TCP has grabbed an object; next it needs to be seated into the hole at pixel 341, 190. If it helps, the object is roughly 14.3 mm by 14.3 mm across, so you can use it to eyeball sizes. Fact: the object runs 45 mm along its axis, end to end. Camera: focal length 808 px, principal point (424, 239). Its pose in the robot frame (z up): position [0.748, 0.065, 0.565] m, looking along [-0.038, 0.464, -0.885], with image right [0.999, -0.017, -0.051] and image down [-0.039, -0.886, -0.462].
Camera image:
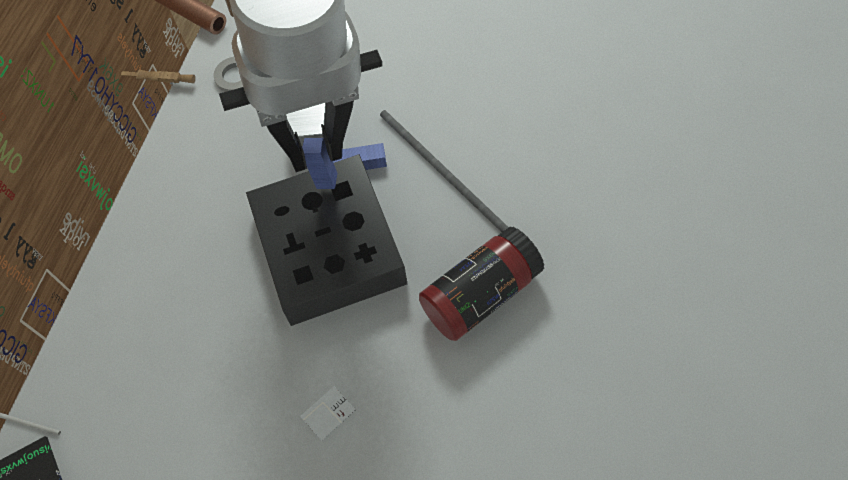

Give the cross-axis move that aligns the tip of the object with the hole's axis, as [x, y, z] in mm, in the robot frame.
[9.6, -2.1, 0.0]
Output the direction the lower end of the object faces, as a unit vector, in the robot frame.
[0.09, -0.07, -0.99]
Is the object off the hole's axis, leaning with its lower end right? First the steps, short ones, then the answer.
Lower end at (327, 181)
30 mm back along its center line: (317, 157)
If it were straight, that would be at (320, 159)
The difference has a component of 2.8 px left
At about 1.37 px/mm, that's 2.8 / 1.37 = 2.0 mm
Its tail end leans asin(2.0 / 30) = 4° that way, so its lower end points right
Answer: Yes
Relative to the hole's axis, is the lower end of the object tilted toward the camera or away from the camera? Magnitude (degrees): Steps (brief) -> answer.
If it were straight, the object would be seen about 33° from end-on
It's seen about 38° from end-on
Its tail end leans 38 - 33 = 5° away from the camera, so its lower end points toward the camera
Answer: Toward, 5°
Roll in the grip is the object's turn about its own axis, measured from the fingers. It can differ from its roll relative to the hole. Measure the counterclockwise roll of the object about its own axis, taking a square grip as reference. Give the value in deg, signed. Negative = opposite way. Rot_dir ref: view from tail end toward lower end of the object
-26
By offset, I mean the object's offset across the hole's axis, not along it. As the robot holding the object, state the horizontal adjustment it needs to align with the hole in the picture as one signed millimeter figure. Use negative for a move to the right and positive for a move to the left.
-8.7 mm
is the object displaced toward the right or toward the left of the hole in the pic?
toward the left
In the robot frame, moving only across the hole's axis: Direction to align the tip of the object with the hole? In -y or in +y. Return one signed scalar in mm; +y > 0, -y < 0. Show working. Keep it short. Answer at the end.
Move right ≈ 8.7 mm, along [0.96, 0.27, 0.00]
Move away from the camera ≈ -4.6 mm, along [-0.27, 0.96, 0.00]
y: 8.7 × 0.27 + -4.6 × 0.96 = -2.1 mm
Answer: -2.1
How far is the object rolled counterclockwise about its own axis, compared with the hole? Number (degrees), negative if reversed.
-25
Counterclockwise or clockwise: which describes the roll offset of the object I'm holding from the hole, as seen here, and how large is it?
Clockwise, 25°.
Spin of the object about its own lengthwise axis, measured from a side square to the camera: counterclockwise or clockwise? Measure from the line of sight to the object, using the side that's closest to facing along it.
Clockwise
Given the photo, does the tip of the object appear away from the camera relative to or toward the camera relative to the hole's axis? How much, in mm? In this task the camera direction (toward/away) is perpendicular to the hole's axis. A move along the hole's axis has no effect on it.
Away, 4.6 mm
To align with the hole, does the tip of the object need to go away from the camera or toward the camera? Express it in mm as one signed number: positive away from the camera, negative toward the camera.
-4.6
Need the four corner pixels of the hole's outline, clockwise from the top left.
(330, 186), (347, 180), (353, 195), (335, 201)
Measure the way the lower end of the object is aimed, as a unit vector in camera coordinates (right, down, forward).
[0.14, 0.52, 0.85]
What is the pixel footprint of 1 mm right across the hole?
1.3
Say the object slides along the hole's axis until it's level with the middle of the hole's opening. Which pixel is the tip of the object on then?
(329, 188)
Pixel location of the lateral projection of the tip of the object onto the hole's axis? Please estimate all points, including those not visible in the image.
(339, 183)
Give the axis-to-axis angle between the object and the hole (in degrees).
6°
